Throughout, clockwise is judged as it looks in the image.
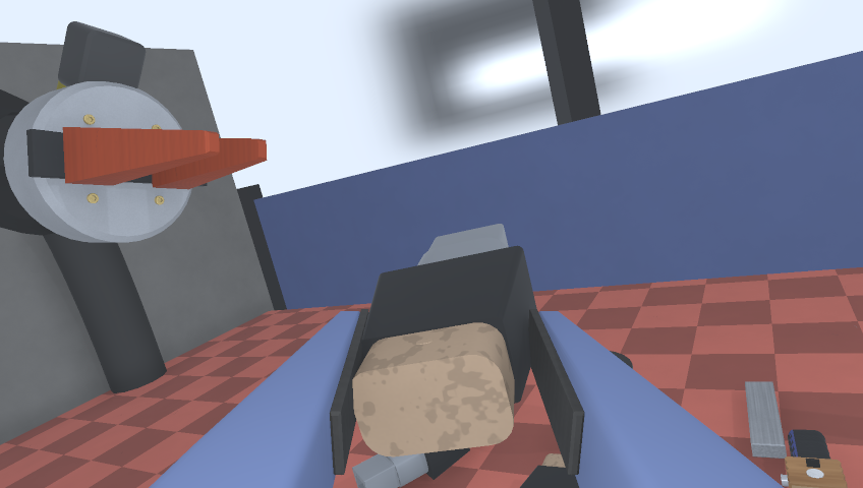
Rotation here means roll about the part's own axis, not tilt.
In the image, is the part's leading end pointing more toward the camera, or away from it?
away
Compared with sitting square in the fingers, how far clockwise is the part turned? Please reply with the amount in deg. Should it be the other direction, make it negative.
-14.9
